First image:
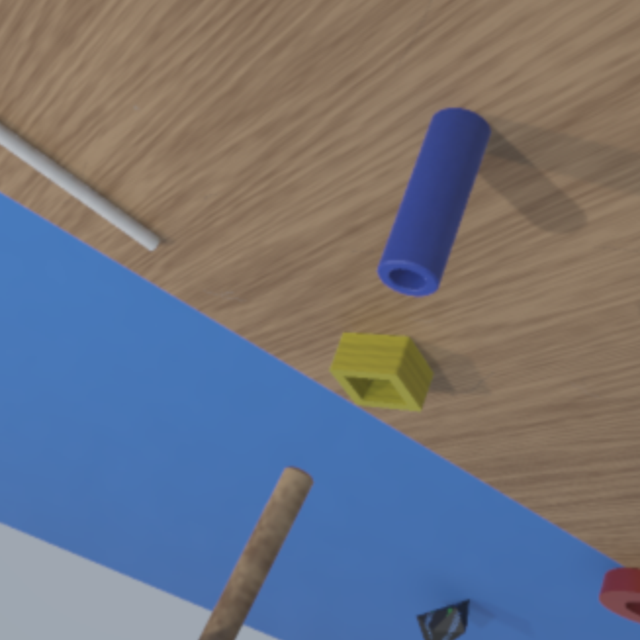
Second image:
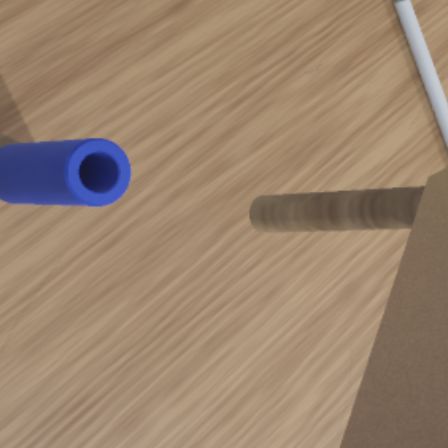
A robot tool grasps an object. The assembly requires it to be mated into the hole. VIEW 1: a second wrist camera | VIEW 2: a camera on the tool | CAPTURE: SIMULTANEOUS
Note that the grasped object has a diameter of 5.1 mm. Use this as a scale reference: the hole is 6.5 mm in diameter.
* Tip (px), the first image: (301, 472)
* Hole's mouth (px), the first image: (407, 280)
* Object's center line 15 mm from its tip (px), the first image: (259, 555)
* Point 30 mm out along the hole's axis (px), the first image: (353, 432)
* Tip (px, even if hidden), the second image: (260, 214)
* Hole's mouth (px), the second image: (99, 172)
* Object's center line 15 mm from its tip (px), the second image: (340, 210)
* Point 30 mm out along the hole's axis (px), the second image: (196, 170)
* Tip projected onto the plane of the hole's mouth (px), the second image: (120, 209)
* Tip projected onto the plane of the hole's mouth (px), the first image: (378, 258)

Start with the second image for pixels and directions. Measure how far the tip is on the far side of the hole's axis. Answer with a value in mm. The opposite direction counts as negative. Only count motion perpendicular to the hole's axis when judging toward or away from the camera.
3.6

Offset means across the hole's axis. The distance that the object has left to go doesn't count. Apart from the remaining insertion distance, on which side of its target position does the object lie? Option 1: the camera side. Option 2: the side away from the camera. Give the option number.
2

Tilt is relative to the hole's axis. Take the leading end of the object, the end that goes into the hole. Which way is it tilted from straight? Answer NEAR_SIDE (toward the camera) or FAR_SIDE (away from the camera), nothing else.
NEAR_SIDE

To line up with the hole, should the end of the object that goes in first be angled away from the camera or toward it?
away

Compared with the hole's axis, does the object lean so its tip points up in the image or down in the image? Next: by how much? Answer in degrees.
3° down

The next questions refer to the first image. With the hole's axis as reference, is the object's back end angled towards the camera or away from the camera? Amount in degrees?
6° away

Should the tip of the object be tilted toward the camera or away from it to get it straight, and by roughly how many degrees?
Away from the camera, 6°
